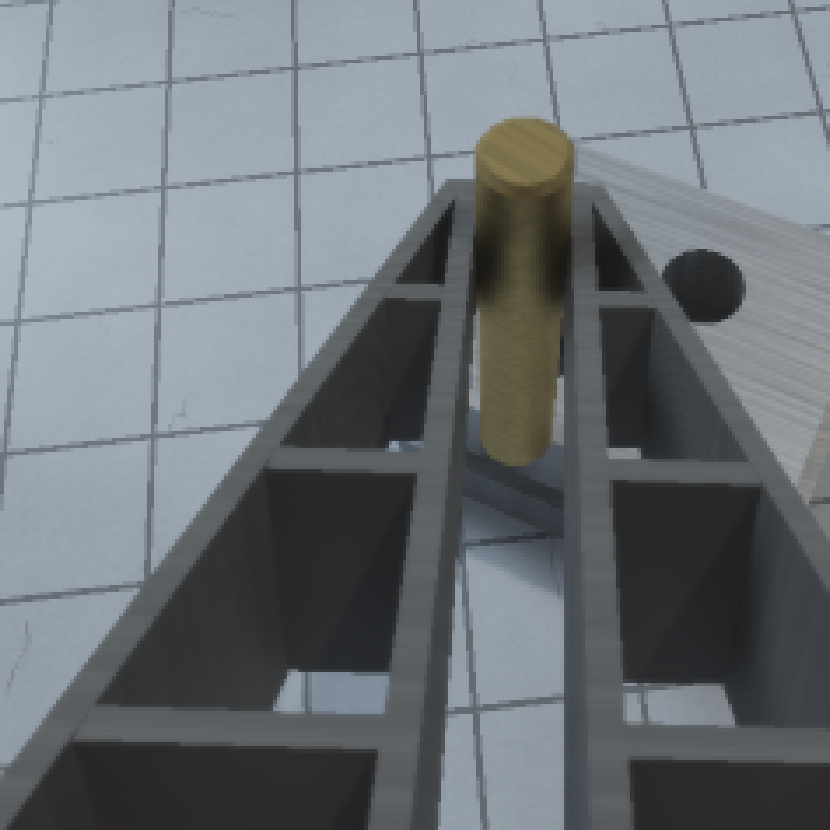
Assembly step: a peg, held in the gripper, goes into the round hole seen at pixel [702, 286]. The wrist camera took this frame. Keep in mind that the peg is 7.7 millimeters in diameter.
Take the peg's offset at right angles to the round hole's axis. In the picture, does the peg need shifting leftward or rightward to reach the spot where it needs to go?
It needs shifting rightward.
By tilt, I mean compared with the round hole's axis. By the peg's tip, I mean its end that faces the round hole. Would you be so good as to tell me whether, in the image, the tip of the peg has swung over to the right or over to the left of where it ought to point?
It has swung 4° over to the left.
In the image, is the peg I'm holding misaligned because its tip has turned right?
No
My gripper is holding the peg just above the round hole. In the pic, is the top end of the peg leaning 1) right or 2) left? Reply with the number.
1
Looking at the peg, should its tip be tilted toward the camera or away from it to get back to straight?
away
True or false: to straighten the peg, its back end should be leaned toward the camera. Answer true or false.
true
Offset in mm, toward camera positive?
19.3 mm
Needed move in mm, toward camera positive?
-19.3 mm
